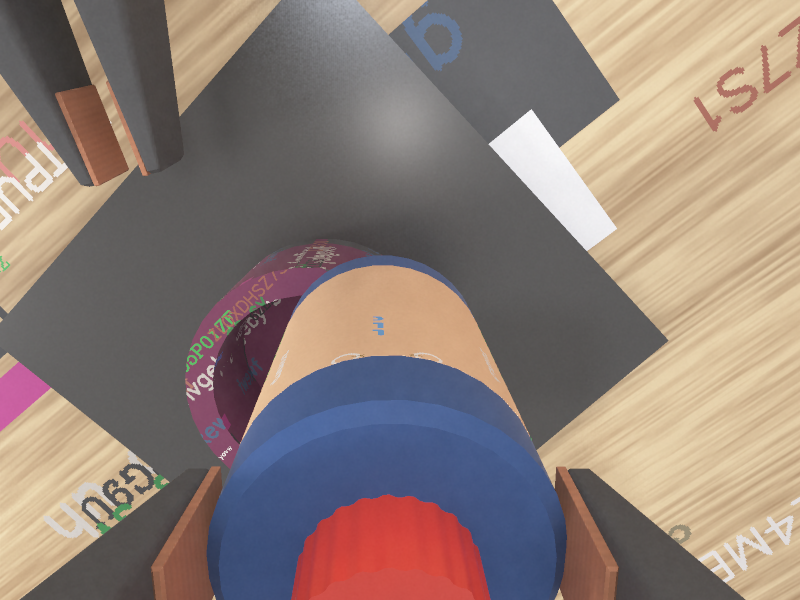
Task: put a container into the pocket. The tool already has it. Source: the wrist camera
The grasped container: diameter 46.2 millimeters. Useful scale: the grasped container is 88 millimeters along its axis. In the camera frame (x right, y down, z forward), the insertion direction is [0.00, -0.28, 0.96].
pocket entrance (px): (311, 390)
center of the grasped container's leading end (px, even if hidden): (382, 344)
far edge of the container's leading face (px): (364, 419)
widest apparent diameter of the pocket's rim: 197 px
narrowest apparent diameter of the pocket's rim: 179 px
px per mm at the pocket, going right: 4.0
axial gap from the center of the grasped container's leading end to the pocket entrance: 1 mm
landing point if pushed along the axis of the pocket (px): (382, 343)

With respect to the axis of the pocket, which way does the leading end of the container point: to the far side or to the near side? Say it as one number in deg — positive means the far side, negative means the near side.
-0.9

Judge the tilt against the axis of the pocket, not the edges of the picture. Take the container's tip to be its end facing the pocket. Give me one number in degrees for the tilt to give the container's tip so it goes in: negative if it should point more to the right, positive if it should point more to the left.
-2.6°

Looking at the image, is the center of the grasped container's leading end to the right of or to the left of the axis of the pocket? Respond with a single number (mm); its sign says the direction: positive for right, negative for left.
15

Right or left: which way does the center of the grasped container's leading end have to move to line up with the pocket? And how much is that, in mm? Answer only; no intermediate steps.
15 mm left

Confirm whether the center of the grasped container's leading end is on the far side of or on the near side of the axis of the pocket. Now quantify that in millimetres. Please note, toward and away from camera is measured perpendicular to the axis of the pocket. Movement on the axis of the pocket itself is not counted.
16 mm to the near side

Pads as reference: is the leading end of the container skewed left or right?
left
